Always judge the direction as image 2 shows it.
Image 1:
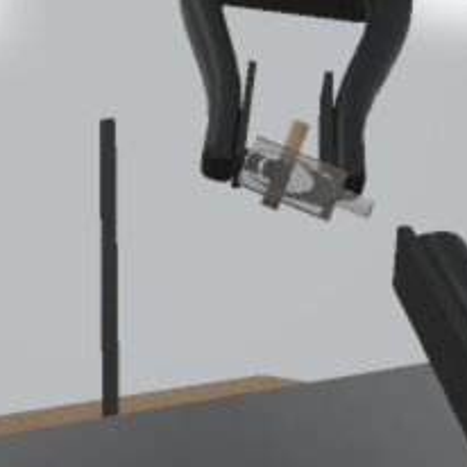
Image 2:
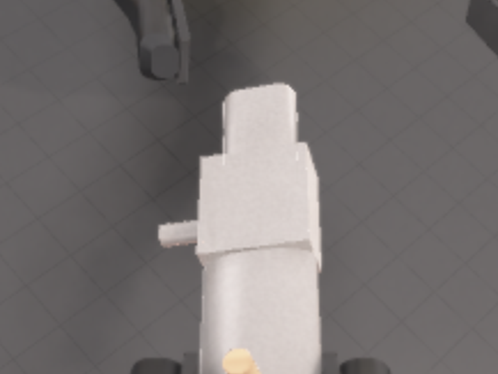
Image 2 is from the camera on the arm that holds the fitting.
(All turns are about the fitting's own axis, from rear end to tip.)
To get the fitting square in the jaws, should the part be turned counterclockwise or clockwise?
Clockwise

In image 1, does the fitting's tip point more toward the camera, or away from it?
Toward
